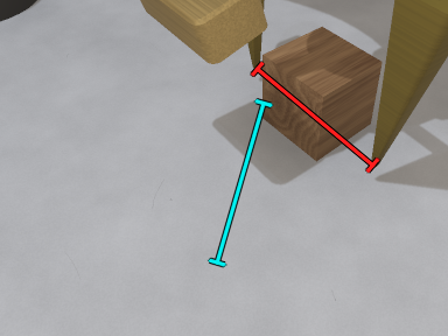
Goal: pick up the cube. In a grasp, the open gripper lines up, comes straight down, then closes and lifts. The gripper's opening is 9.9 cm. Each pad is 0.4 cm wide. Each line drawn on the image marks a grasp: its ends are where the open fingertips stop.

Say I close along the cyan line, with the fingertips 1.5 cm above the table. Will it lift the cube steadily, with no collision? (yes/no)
no
